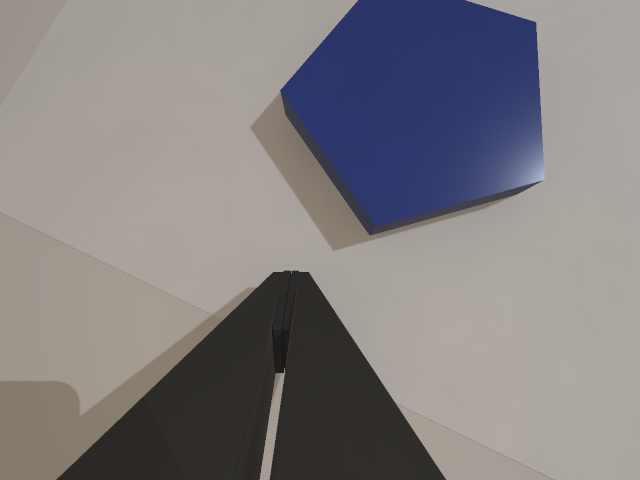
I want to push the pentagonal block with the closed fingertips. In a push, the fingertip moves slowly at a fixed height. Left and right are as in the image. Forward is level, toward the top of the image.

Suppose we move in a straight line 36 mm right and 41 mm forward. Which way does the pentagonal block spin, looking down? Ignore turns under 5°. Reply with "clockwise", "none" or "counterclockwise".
counterclockwise

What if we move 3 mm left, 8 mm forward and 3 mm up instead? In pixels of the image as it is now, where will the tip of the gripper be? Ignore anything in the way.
[282, 262]
